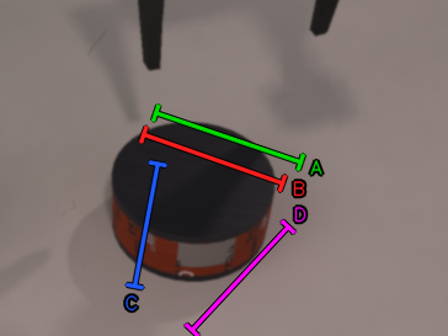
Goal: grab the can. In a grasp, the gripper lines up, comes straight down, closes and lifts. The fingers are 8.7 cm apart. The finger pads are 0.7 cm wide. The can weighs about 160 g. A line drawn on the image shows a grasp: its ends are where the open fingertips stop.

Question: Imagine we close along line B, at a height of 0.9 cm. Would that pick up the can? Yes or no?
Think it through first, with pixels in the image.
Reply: Open fingertips: (143, 134) and (282, 183)
Way in: clear.
The fingers overlap it by 2.6 cm from their tips.
They only catch its edge, so the first finger pushes it aside.
Answer: No
